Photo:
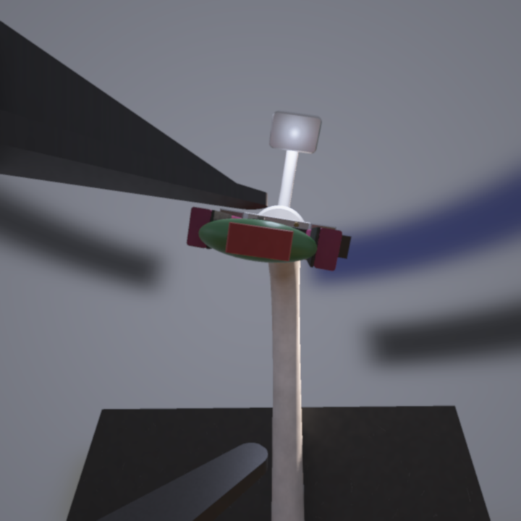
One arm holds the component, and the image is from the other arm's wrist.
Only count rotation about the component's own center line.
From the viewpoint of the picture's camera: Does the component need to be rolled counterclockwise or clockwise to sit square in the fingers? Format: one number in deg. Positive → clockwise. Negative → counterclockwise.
2
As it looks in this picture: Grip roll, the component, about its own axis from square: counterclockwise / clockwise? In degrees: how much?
Counterclockwise, 2°
